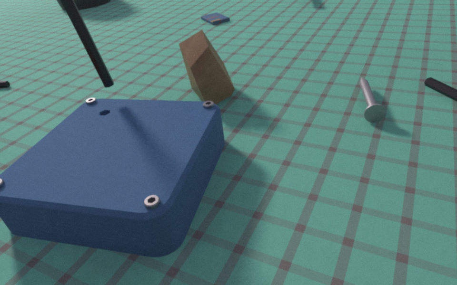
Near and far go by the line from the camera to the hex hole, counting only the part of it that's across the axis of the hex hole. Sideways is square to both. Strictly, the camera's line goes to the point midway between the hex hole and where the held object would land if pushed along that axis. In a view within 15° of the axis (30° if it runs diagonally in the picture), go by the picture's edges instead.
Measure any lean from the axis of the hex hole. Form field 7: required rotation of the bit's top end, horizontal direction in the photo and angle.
Right, 7°
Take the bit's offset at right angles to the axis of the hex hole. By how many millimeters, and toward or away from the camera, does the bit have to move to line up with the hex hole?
10.5 mm toward the camera.
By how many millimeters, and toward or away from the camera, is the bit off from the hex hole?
10.5 mm away from the camera.
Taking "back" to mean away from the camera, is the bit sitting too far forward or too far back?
too far back
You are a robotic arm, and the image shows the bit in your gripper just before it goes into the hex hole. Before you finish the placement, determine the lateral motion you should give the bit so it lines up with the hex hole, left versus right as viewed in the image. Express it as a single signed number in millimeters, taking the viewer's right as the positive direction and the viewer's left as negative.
-5.9 mm
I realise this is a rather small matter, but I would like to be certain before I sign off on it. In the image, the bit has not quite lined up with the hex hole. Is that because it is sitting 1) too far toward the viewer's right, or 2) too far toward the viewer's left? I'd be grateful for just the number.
1
